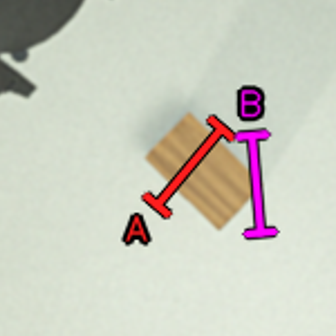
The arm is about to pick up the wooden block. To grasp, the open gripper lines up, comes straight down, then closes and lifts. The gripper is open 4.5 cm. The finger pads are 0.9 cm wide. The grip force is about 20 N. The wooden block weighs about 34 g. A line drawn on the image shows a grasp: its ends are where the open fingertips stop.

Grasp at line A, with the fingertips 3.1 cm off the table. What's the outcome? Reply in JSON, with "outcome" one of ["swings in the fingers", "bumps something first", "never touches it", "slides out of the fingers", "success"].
{"outcome": "success"}
